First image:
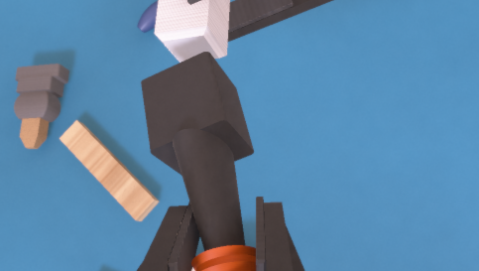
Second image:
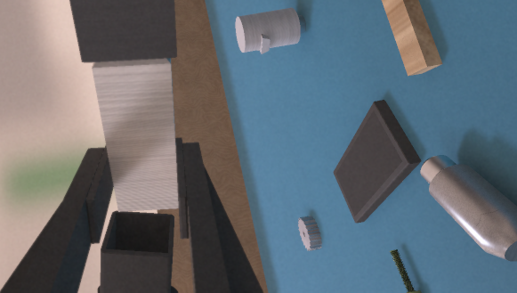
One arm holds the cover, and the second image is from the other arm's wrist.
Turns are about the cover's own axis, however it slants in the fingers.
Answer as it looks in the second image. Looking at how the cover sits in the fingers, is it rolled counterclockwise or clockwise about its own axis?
clockwise
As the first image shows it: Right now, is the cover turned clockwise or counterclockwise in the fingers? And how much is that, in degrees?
counterclockwise, 18.7°
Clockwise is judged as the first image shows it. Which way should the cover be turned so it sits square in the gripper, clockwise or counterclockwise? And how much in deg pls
clockwise, 18.7°
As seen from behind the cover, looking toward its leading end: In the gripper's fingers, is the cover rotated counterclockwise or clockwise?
counterclockwise
